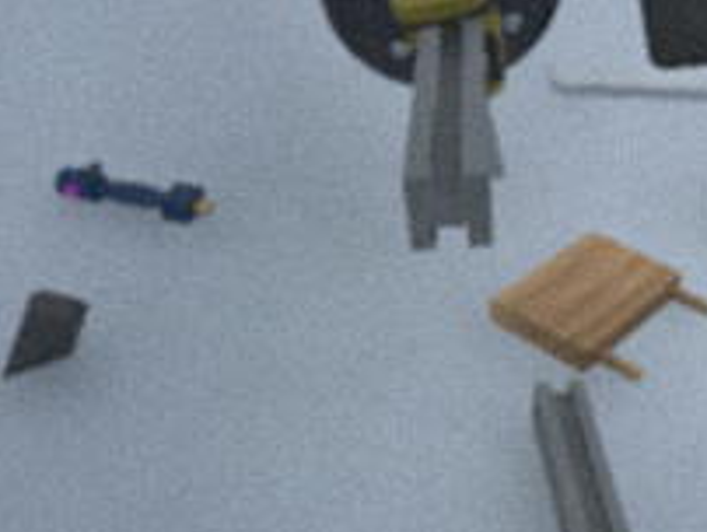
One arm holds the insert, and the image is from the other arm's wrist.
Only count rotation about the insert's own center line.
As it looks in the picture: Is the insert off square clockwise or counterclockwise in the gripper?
Clockwise
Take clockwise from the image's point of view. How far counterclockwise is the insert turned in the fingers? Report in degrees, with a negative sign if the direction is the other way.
-9
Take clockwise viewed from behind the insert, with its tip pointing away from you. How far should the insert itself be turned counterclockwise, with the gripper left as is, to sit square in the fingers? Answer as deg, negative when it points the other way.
-9
